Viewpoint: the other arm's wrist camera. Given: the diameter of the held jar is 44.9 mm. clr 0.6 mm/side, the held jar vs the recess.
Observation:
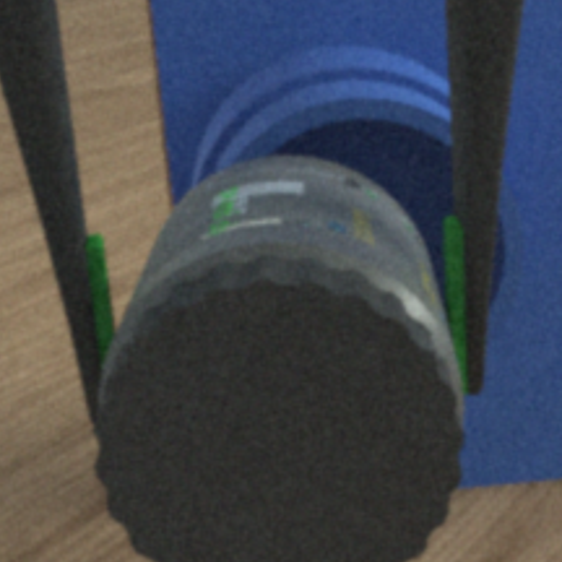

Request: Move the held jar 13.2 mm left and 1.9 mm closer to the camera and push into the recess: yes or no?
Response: No. That move goes the wrong way. Swing the held jar's back end 3° right and 4° farther from the camera, pivoting on its leading end. Shift the held jar 13.2 mm right and 1.9 mm closer to the camera. Then push it straight in.
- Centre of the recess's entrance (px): [369, 254]
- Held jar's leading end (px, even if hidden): [294, 290]
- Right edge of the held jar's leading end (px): [418, 267]
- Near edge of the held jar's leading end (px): [265, 167]
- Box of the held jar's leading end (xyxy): [162, 166, 420, 406]
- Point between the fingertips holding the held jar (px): [294, 405]
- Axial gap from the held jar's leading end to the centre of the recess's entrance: 5.0 mm
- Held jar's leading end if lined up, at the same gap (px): [372, 263]
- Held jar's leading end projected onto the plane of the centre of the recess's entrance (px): [292, 280]
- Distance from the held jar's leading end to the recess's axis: 13.3 mm
